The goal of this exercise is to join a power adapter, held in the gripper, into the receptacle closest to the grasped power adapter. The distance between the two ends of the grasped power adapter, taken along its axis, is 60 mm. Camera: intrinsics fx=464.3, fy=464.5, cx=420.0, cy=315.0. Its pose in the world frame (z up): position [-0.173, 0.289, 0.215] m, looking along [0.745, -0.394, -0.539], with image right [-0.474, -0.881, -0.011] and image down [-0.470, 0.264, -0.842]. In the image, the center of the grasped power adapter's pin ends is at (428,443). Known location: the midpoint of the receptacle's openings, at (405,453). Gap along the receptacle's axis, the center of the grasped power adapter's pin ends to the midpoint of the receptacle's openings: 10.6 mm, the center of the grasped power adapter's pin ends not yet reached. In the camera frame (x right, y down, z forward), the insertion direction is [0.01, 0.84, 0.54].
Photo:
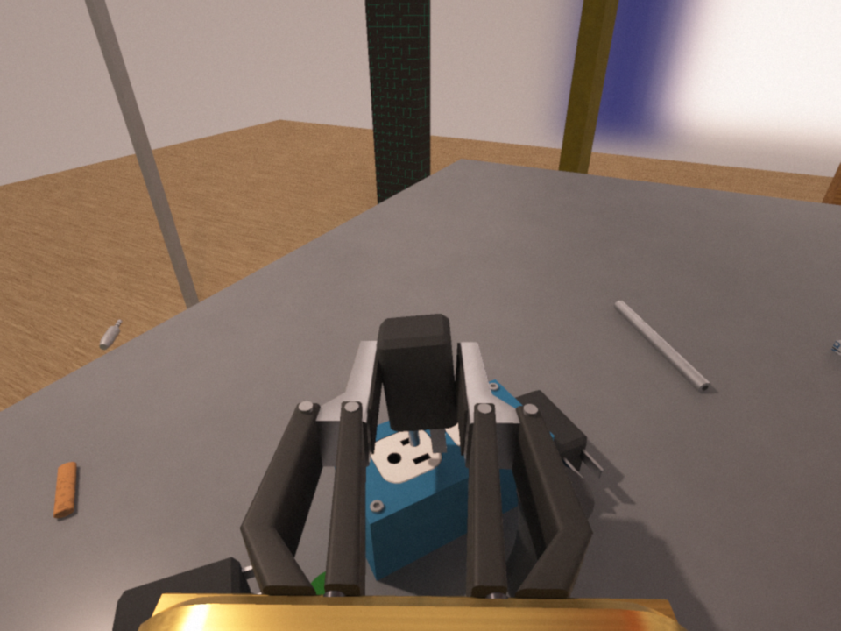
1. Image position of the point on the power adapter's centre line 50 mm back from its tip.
(416,348)
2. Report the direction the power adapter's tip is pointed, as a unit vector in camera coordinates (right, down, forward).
[0.10, 0.89, 0.45]
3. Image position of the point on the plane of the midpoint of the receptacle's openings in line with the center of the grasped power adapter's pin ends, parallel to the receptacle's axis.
(428,459)
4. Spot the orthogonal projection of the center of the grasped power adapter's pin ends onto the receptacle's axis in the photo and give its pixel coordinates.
(405,437)
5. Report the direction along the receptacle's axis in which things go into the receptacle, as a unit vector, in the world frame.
[0.00, 0.00, -1.00]
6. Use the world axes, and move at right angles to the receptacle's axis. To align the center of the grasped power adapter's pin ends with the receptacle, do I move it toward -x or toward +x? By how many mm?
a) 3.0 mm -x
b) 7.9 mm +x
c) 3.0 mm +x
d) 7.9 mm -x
b
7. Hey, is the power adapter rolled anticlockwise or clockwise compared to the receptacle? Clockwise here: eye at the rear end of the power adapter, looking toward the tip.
Clockwise
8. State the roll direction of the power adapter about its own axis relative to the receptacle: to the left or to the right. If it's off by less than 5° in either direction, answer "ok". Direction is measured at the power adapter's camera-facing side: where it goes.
Left
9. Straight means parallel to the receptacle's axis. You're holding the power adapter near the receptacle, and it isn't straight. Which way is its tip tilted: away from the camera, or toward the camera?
toward
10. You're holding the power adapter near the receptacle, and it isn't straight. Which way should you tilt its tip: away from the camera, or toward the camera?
away
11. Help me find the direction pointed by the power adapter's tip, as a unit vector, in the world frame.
[-0.13, -0.04, -0.99]
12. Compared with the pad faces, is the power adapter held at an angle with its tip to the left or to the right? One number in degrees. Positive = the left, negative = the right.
-7
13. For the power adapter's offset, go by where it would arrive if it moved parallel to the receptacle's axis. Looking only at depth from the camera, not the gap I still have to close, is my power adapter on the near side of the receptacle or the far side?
It's on the near side.
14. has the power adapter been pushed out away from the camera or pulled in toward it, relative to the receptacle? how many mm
pulled in toward the camera, 3.6 mm
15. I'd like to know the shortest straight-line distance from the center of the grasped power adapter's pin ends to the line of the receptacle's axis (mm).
11.0 mm
